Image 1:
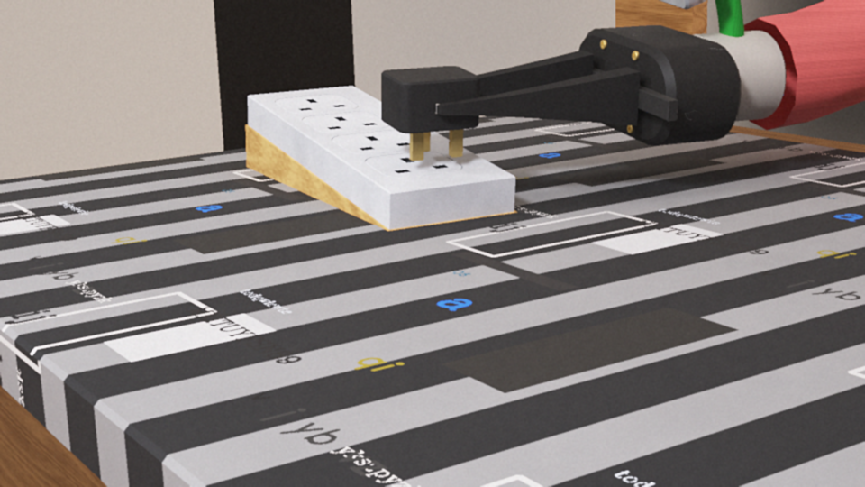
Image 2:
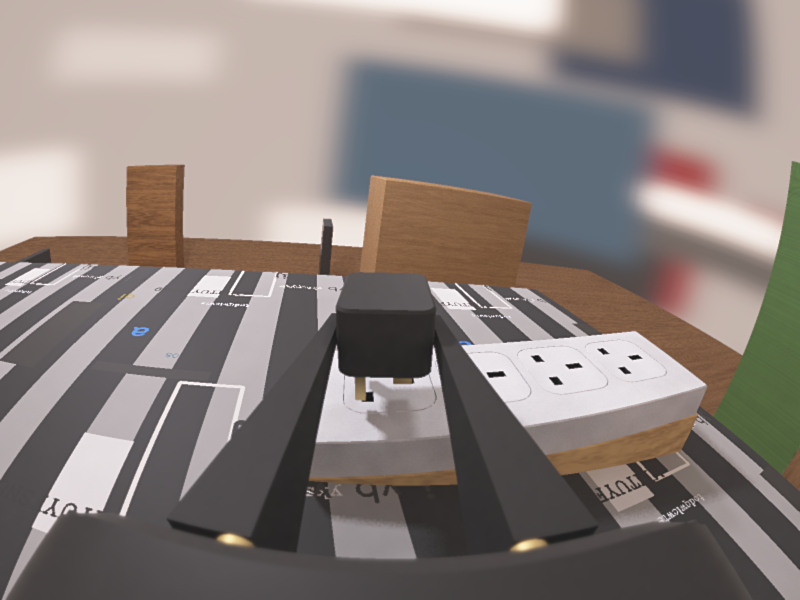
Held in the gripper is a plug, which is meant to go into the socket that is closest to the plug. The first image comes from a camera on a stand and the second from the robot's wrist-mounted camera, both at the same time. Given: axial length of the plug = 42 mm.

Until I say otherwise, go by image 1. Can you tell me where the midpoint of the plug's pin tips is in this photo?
(429, 153)
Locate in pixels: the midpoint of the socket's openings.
(413, 164)
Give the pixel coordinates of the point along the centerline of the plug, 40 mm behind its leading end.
(430, 78)
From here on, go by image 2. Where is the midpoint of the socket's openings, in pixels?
(387, 381)
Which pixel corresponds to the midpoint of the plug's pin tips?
(384, 382)
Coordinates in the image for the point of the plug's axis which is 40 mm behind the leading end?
(386, 294)
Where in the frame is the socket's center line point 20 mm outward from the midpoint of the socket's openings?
(387, 343)
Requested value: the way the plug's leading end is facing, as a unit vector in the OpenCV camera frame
[-0.03, 0.94, 0.35]
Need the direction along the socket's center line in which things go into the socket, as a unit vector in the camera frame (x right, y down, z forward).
[0.00, 0.94, 0.35]
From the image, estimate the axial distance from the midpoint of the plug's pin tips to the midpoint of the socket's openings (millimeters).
5.3 mm
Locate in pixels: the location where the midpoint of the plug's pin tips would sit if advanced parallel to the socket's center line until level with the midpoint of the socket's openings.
(384, 392)
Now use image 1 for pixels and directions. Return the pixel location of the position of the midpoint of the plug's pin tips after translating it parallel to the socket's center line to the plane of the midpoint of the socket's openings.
(428, 163)
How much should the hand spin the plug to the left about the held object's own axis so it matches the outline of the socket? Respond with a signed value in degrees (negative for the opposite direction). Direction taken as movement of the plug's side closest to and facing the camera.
-4
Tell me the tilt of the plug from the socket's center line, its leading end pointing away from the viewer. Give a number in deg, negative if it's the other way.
-1
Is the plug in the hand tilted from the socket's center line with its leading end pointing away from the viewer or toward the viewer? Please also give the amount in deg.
toward, 1 deg
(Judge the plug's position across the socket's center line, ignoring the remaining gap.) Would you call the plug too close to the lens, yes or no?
No
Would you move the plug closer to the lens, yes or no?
Yes
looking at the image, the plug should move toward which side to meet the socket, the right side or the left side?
the left side
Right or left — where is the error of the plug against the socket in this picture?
Right
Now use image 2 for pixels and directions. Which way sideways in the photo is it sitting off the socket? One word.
left
